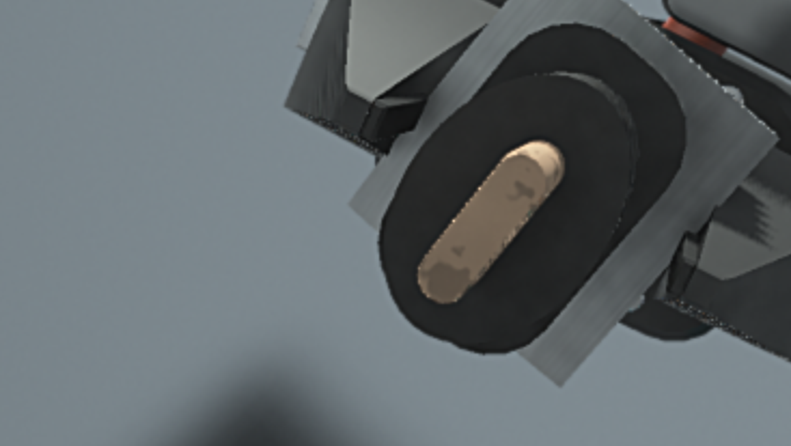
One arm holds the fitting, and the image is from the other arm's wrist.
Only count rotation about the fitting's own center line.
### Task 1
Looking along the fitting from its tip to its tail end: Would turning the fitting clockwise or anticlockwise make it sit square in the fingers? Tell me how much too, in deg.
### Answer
Anticlockwise, 14.3 deg
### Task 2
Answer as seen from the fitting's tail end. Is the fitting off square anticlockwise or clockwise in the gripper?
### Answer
Anticlockwise
